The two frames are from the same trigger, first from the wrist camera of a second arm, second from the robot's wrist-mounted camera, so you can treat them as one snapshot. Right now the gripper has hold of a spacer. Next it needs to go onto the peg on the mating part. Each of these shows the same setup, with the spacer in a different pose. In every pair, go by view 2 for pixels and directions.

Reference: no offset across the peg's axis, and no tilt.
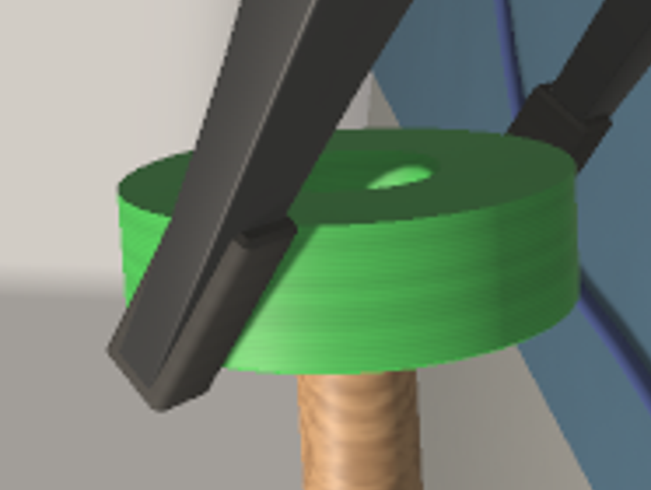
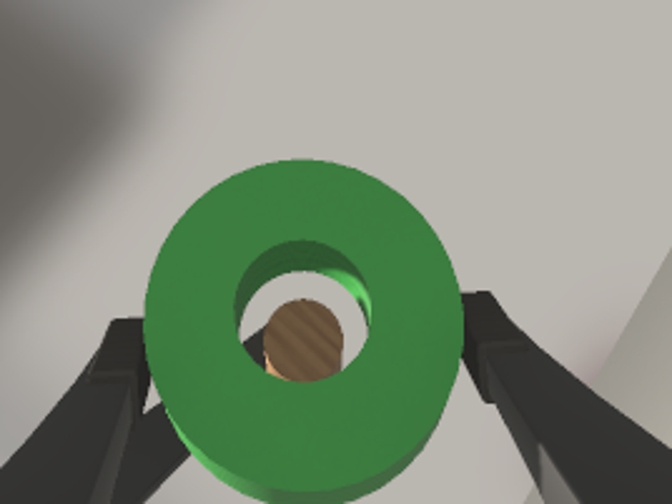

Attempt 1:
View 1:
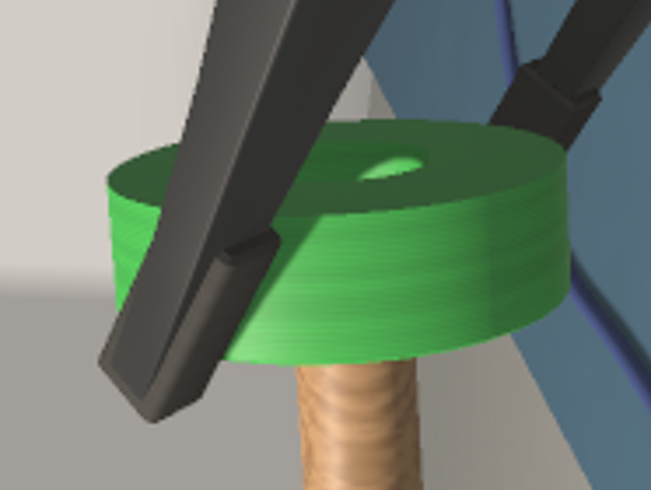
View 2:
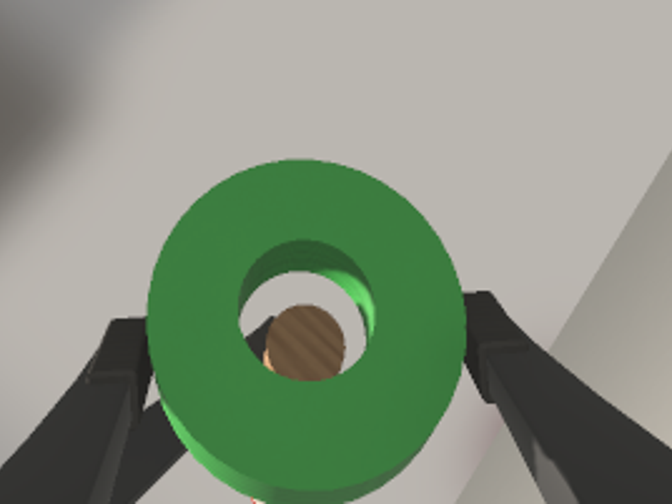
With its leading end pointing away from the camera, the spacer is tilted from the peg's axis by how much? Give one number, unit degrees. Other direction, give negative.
0

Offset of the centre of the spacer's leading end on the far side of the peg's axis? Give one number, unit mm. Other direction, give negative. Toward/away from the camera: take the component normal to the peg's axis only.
0.2
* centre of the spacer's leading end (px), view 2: (301, 336)
